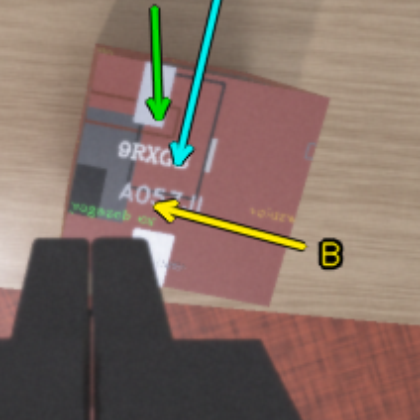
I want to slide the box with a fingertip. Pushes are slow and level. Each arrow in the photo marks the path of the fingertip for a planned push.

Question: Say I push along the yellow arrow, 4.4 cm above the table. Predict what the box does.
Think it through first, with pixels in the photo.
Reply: The push goes from (302, 246) to (157, 206).
In the photo, it goes mostly left.
The center of mass is at (168, 154).
The push's line passes below the center of mass.
Pushing left, below the center of mass, turns it clockwise.
Answer: It slides, and turns clockwise by about 45° (seen from above).
